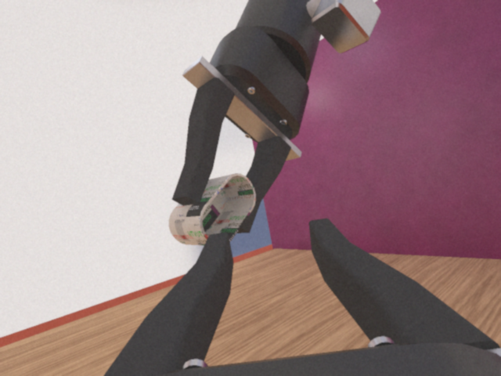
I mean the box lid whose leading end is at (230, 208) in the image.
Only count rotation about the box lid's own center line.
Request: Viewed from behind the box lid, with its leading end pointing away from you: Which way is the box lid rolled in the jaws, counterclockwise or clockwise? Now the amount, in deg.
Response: Counterclockwise, 19 degrees

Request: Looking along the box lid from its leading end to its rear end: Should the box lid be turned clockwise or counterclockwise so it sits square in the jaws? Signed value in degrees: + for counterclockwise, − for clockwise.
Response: +19

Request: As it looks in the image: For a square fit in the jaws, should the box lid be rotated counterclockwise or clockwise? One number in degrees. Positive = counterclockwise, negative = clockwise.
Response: +19

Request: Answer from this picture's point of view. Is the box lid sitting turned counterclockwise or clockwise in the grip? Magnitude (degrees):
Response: Clockwise, 19 degrees
